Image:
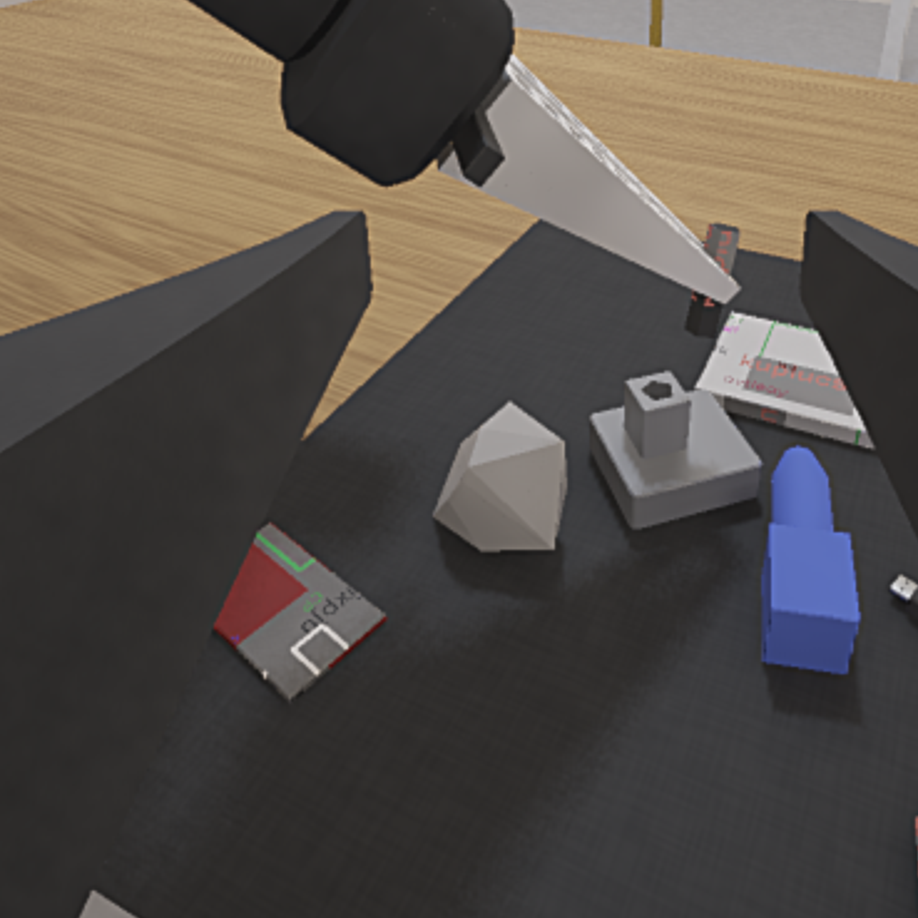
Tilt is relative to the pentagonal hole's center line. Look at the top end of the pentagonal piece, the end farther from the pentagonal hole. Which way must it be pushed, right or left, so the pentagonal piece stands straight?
Left

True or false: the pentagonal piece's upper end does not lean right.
false

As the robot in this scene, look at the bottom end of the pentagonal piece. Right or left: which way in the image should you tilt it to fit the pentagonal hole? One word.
right

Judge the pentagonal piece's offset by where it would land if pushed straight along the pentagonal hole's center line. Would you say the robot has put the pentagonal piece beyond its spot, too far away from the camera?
Yes

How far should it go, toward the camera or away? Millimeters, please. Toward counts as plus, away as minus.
+8.4 mm

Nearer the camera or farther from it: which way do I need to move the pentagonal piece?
Nearer the camera.

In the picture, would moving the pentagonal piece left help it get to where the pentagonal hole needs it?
Yes

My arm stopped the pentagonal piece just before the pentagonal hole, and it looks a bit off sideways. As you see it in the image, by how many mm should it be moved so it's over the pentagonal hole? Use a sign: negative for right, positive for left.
+14.1 mm

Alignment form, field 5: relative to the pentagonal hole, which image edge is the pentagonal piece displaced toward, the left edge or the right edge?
Right edge

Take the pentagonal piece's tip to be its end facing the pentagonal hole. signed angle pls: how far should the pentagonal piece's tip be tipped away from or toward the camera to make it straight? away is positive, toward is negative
+13.7°

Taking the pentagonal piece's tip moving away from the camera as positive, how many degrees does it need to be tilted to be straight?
13.7°

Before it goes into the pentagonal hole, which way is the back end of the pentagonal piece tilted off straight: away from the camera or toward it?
The back end is tilted 13.7° away from the camera.
